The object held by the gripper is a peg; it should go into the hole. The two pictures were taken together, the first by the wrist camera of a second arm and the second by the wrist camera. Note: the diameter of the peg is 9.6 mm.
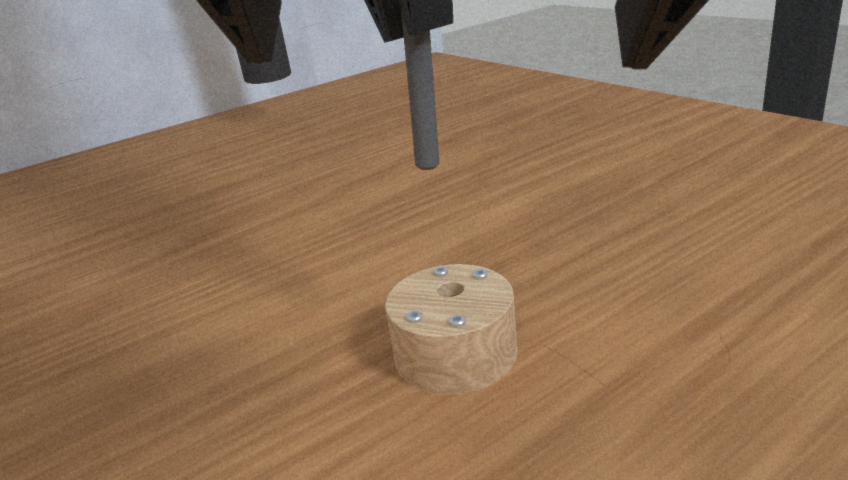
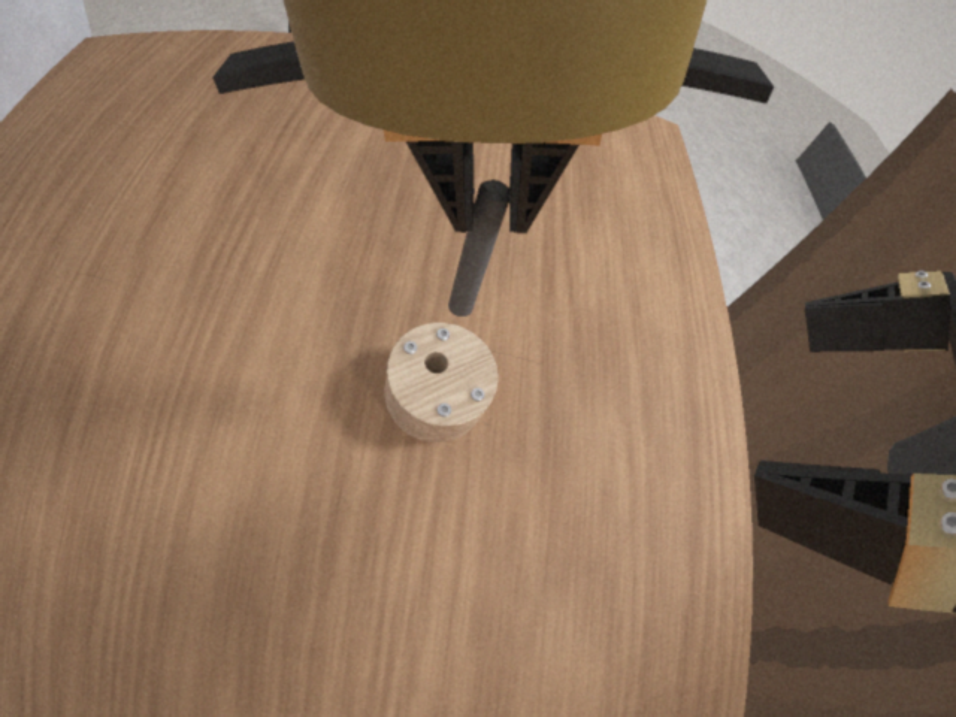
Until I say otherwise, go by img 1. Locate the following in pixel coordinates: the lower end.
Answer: [427, 167]
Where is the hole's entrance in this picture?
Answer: [450, 289]
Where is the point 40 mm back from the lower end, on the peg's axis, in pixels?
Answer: [419, 62]
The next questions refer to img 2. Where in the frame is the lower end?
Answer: [459, 308]
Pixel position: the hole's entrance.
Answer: [436, 362]
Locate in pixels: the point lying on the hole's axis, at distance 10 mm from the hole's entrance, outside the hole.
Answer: [439, 353]
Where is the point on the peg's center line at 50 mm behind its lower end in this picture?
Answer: [488, 212]
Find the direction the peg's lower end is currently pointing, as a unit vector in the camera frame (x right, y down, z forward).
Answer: [-0.20, 0.49, 0.85]
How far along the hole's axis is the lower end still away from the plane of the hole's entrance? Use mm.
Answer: 59.1 mm
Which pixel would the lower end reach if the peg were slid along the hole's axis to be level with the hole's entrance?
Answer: [437, 371]
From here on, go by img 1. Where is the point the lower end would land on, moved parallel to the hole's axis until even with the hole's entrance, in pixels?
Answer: [444, 294]
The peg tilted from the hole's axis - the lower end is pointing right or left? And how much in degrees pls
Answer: Left, 3°
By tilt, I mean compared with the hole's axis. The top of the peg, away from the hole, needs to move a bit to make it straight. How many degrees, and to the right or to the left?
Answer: 3° to the left
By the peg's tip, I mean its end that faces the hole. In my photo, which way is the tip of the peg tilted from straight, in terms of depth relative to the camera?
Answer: Toward the camera
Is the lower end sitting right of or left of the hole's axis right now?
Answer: Left
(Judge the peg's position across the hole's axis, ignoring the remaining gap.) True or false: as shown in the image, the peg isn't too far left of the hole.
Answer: False
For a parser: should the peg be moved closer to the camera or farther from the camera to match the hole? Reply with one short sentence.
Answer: It should be moved farther from the camera.
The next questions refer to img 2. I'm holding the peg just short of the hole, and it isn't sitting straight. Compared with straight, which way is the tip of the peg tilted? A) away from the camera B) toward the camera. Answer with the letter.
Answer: B
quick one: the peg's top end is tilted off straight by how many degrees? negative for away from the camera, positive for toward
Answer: -4°
